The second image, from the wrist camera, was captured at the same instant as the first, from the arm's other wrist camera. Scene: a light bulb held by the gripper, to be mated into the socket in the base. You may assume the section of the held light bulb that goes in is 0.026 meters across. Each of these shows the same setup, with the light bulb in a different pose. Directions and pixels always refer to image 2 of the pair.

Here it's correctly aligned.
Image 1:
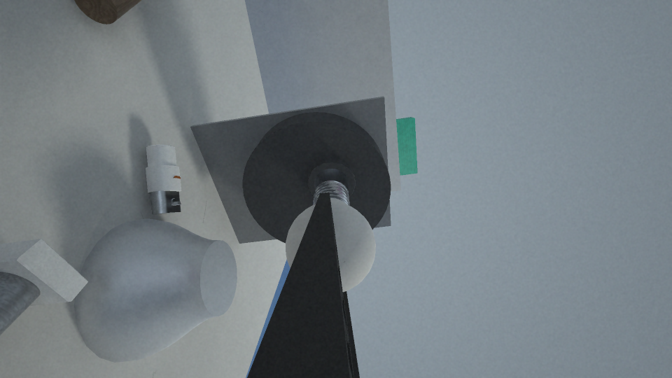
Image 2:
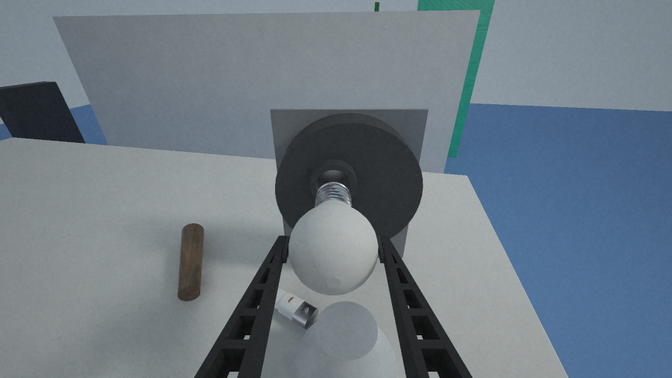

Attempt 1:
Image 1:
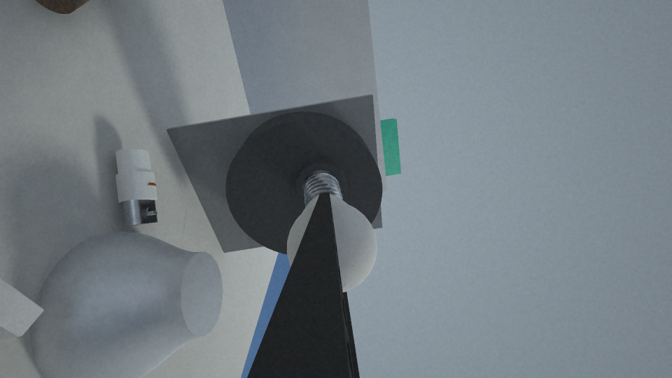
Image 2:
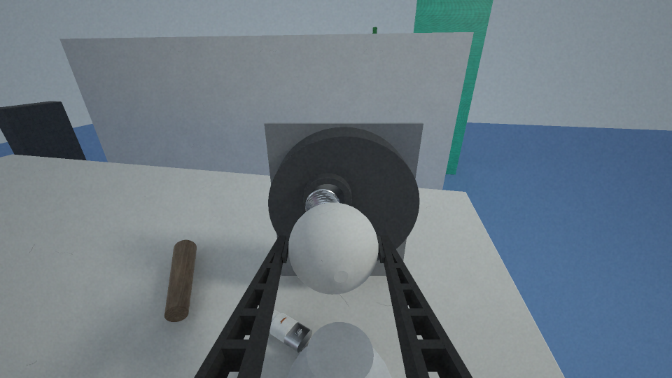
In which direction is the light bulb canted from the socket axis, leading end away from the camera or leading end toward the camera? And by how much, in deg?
Away, 4°
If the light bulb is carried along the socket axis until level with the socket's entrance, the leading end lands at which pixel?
(322, 199)

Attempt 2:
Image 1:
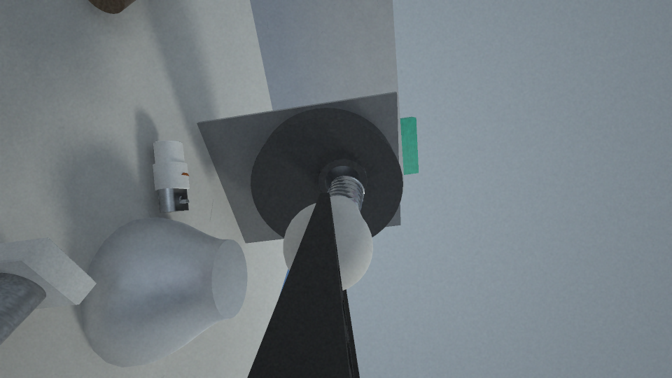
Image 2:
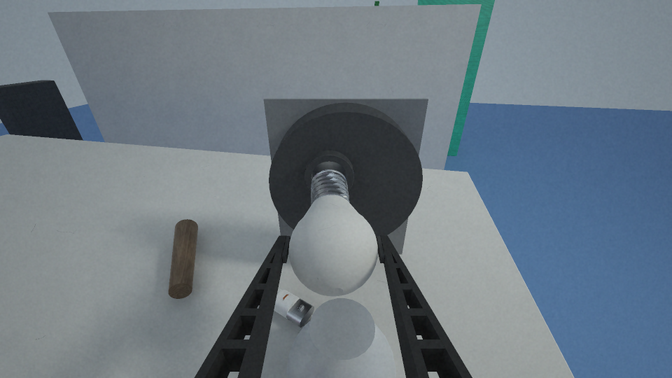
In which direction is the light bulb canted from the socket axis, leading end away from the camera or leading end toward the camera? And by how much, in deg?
Toward, 14°
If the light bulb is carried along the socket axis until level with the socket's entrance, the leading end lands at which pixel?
(329, 174)

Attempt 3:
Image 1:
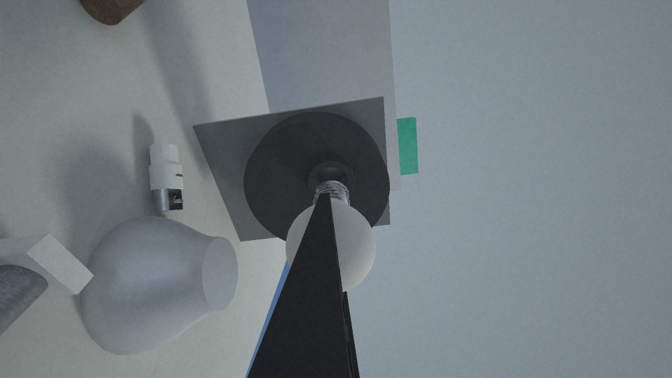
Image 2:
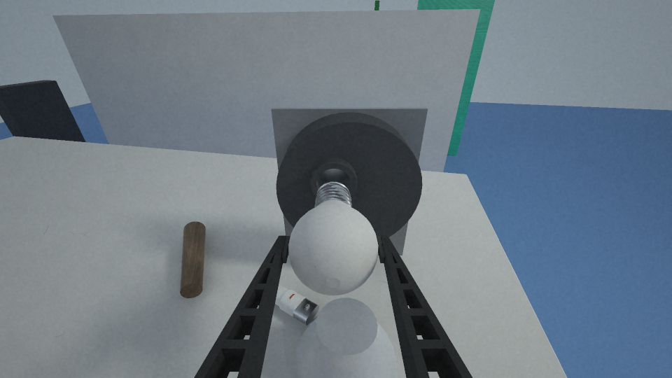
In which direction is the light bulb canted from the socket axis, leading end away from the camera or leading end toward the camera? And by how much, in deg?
0°
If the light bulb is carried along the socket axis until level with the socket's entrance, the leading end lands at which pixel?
(333, 183)

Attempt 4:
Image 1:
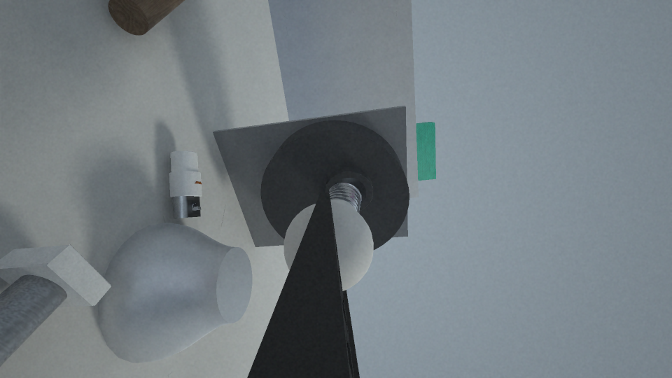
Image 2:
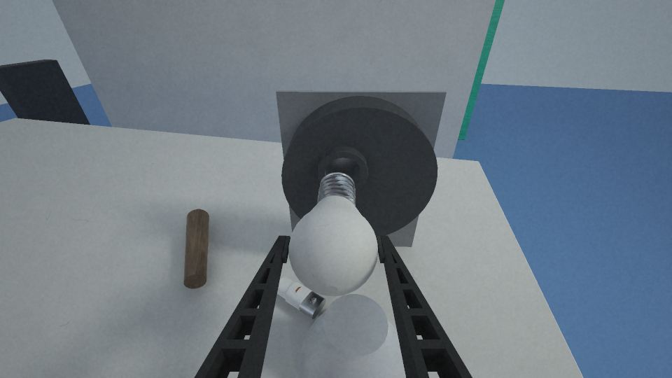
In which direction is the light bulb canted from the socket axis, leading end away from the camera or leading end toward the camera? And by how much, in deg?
Toward, 7°
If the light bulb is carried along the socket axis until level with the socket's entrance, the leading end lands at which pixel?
(337, 177)

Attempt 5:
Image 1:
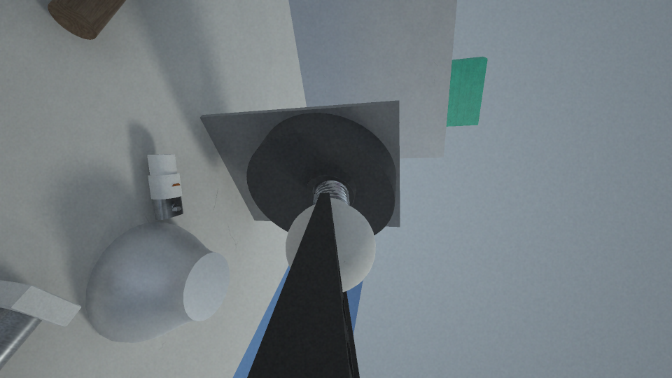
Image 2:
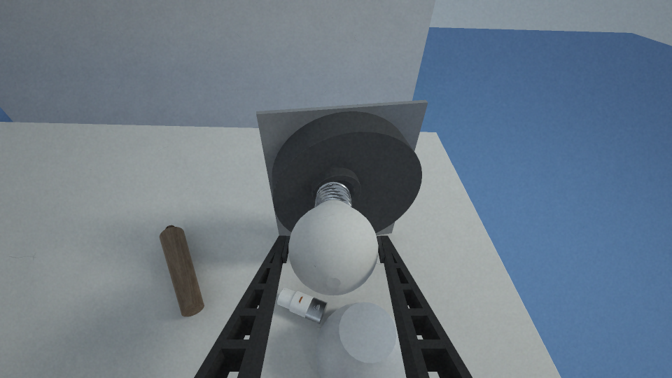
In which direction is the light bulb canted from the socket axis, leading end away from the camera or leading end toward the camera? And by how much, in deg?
Away, 16°
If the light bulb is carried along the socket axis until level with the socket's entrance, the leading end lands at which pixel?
(332, 192)
